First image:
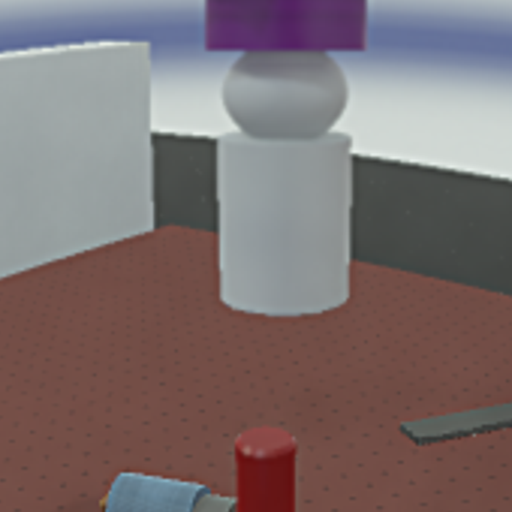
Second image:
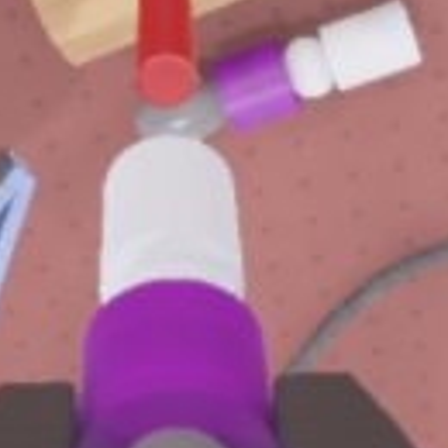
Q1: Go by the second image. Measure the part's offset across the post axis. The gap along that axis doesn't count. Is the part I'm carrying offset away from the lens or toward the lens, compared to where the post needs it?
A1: It's offset away from the lens.
